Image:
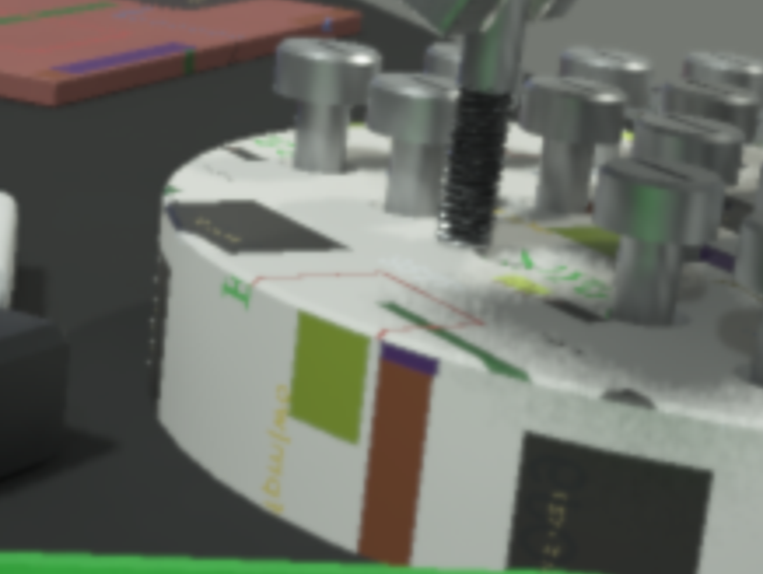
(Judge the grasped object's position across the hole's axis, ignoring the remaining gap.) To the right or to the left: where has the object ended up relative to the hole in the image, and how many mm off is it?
To the left, 7.4 mm
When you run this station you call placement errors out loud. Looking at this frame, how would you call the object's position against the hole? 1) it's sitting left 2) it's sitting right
1
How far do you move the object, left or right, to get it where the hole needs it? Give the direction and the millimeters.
7.4 mm right
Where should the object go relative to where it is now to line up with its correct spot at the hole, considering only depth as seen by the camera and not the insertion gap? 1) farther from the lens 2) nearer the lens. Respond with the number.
2
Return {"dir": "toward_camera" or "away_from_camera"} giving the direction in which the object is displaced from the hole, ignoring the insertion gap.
{"dir": "away_from_camera"}
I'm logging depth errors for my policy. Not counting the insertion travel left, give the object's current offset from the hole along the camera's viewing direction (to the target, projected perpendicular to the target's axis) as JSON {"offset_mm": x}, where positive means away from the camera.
{"offset_mm": 3.6}
